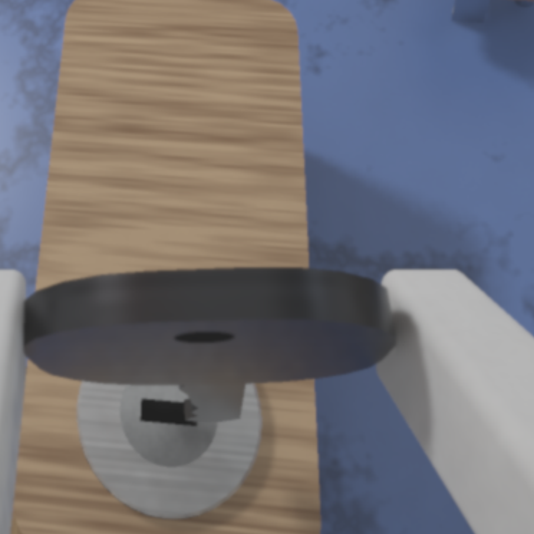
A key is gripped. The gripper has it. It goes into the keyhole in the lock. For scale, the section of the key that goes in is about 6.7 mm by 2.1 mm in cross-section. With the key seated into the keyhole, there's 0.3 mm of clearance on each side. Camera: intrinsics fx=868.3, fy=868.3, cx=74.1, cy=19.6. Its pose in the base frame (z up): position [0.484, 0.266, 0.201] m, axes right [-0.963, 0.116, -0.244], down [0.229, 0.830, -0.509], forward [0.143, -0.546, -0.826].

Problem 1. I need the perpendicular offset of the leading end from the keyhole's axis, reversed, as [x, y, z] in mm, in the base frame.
[4.2, -1.6, 0.9]

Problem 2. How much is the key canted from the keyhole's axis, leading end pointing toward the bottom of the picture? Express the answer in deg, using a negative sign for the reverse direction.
0

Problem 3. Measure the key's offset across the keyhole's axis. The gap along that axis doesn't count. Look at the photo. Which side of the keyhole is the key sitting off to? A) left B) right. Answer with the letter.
B

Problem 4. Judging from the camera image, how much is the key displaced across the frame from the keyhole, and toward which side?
4 mm toward the right

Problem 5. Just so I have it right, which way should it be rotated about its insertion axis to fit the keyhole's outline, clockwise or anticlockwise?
Clockwise

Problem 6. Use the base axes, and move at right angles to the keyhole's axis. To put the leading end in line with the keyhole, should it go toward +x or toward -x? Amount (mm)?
+x, 4 mm

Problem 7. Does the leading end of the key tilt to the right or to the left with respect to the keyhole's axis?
right

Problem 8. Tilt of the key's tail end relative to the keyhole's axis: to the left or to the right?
left

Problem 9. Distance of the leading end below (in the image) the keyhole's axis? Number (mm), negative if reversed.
1

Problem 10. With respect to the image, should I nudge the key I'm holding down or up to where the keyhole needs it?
up

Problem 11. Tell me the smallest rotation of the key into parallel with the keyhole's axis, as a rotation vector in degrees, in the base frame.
[-1, -6, 0]
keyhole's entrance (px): (168, 412)
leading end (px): (210, 412)
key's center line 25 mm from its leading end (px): (207, 380)
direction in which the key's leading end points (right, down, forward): [0.14, 0.51, 0.85]
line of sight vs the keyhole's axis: 7 degrees
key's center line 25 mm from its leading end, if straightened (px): (233, 380)
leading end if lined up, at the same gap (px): (172, 402)
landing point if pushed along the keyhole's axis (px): (203, 421)
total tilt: 6 degrees
